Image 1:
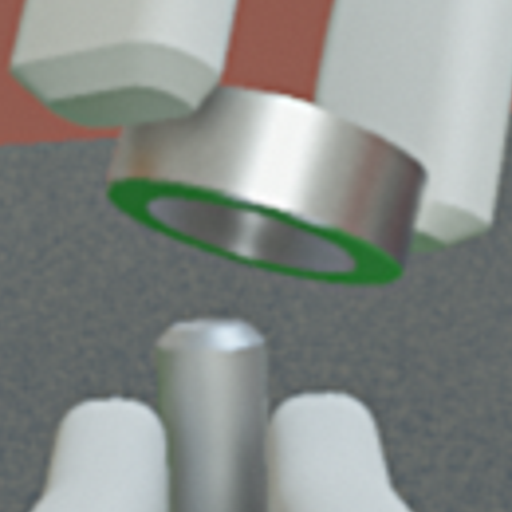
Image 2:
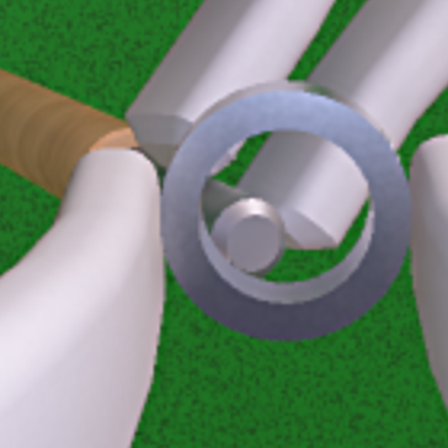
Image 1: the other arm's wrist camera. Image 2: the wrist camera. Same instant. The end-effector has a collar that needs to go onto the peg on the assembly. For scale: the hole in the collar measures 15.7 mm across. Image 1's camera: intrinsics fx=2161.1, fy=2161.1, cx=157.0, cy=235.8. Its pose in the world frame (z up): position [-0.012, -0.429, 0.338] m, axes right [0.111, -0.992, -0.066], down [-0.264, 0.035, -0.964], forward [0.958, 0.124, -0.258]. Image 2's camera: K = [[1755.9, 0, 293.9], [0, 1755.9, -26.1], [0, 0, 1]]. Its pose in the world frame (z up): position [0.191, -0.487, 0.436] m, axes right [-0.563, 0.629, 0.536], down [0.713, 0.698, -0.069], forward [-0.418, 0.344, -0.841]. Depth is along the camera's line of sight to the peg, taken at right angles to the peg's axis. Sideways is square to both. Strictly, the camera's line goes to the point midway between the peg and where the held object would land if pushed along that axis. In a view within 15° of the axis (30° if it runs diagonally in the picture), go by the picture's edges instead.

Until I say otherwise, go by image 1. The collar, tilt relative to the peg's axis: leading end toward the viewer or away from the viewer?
Toward

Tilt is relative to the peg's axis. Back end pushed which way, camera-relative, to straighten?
Toward the camera.

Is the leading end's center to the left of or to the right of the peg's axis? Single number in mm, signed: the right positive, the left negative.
3.4

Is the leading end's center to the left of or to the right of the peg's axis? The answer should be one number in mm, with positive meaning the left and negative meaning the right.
-3.4

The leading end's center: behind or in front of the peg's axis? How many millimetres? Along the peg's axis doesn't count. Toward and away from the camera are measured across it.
In front, 4.3 mm

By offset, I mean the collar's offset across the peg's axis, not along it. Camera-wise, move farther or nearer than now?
Farther

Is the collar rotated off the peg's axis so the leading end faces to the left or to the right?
Left
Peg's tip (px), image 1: x=209, y=325
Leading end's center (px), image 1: x=251, y=236
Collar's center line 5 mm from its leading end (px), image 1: x=270, y=172
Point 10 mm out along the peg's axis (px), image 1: x=203, y=191
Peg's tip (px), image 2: x=253, y=243
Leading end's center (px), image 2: x=285, y=200
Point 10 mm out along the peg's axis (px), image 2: x=297, y=265
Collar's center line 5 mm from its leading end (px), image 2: x=285, y=211
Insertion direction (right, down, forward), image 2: [-0.42, -0.07, 0.90]
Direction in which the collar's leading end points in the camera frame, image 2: [-0.01, -0.07, 1.00]
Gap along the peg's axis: 6.8 mm
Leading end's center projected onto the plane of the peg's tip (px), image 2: x=255, y=187
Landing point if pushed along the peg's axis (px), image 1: x=255, y=330

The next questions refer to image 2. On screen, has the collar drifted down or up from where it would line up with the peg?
Up

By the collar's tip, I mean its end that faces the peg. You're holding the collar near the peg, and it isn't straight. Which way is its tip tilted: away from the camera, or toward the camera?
away

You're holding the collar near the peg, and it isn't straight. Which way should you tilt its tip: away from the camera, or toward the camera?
toward
